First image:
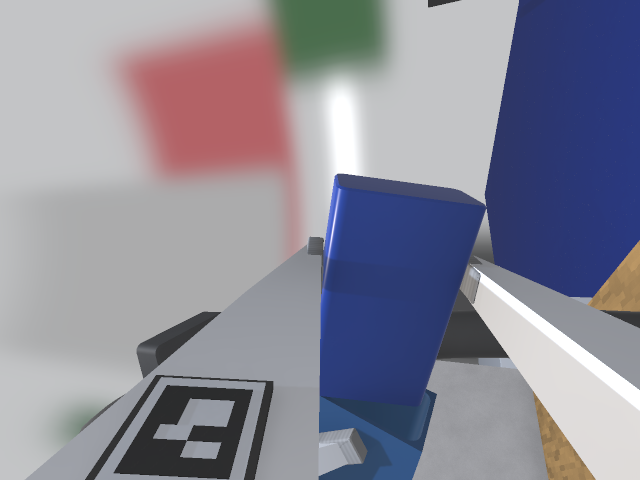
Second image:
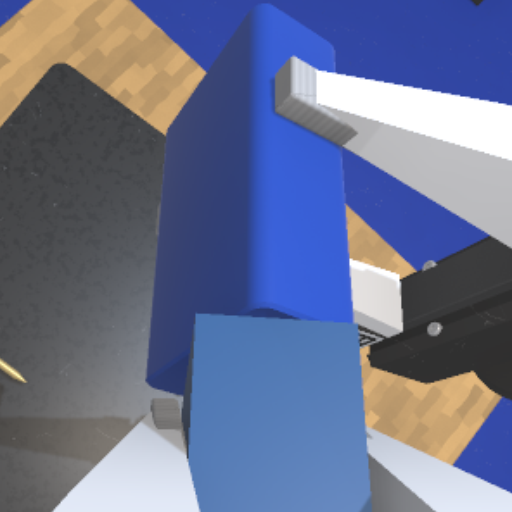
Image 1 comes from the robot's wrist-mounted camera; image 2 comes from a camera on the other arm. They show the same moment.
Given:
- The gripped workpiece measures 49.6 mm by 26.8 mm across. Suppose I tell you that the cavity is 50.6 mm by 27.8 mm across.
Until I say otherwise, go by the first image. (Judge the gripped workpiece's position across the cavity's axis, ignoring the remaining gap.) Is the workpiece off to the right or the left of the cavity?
It's off to the left.
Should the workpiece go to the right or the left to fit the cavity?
It should go to the right.
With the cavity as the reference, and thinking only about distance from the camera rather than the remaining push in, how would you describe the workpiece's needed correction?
Closer to the camera
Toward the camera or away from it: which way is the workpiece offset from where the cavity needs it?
Away
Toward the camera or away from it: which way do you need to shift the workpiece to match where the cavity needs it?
Toward
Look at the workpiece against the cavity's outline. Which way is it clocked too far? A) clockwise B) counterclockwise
B
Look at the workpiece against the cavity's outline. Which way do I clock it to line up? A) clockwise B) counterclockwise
A
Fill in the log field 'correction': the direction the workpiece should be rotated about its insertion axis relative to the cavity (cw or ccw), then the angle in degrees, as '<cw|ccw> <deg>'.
cw 28
